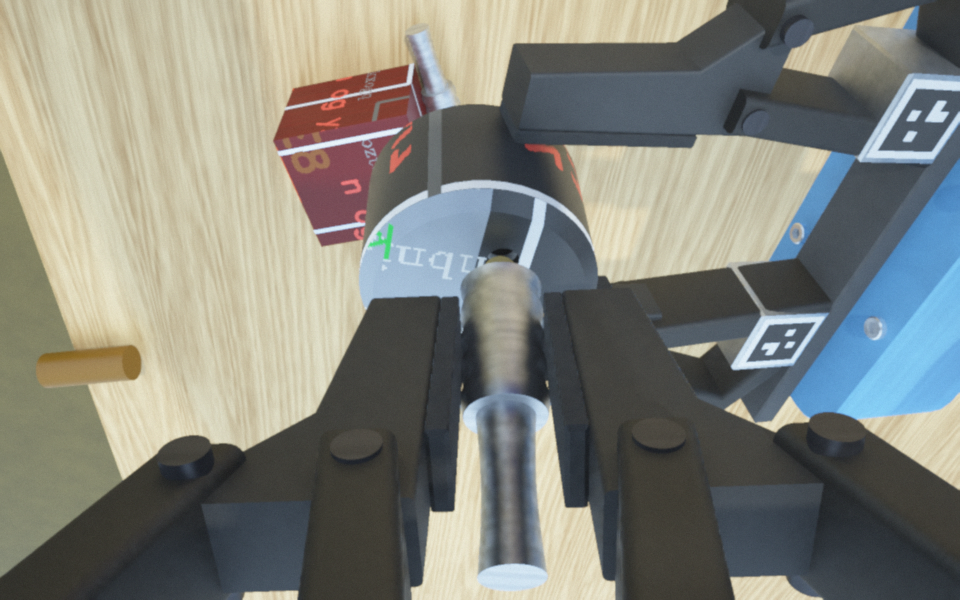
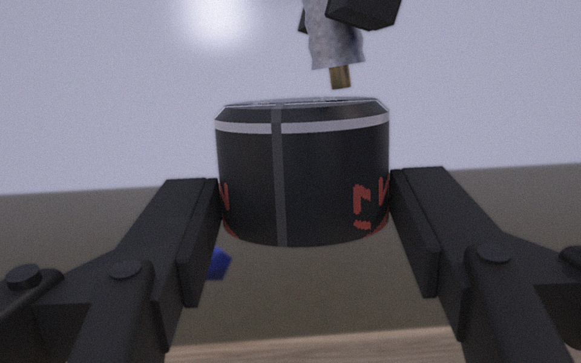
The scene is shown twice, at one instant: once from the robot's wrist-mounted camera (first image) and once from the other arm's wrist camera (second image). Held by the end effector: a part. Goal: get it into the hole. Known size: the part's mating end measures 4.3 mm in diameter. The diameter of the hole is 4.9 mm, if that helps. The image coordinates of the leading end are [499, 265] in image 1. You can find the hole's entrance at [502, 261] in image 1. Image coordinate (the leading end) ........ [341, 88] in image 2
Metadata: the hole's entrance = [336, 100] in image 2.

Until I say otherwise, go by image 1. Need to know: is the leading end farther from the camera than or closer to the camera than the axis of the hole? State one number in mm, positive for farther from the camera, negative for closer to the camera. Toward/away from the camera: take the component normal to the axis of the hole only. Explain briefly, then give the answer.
Image 1: leading end at [499, 265], hole at [502, 261]
Image 2: leading end at [341, 88], hole at [336, 100]
Let g be the gap along the axis, d the offset away from image 1's camera, and s the offset to the right in image 1
s ≈ -0.5 mm
In image 1 it looks 0.6 mm out along the axis: 0.65 g + 0.76 d = 0.6
In image 2 it looks 2.6 mm out along the axis: 1.0 g - 0.02 d - 0.06 s = 2.6
Solving: g = 2.5 mm, d = -1.4 mm
Answer: -1.4
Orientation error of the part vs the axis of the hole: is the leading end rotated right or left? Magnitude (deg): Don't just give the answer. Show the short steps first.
Leading end at [499, 265]
30 mm back along its center line: [507, 446]
If it were straight, that would be at [514, 431]
The difference has a component of 8.4 px left
At about 8.37 px/mm, that's 8.4 / 8.37 = 1.0 mm
Its rear end leans asin(1.0 / 30) = 2° that way, so its leading end points right
Answer: Right, 2°
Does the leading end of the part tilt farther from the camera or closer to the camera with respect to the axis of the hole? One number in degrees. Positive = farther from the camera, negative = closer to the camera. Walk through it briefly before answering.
If it were straight, the part would be seen about 41° from end-on
It's seen about 47° from end-on
Its rear end leans 47 - 41 = 6° farther from the camera, so its leading end points closer to the camera
Answer: -6
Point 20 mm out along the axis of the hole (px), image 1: [511, 360]
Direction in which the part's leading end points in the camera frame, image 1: [-0.01, -0.76, 0.65]
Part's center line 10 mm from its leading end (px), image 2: [335, 39]
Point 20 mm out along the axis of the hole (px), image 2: [334, 0]
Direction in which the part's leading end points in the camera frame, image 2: [0.16, 0.96, 0.22]
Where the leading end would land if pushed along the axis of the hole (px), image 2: [341, 100]
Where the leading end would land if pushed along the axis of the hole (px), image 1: [498, 254]
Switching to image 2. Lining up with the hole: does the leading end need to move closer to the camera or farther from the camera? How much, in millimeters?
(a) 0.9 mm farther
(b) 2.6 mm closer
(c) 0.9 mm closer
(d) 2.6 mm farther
c
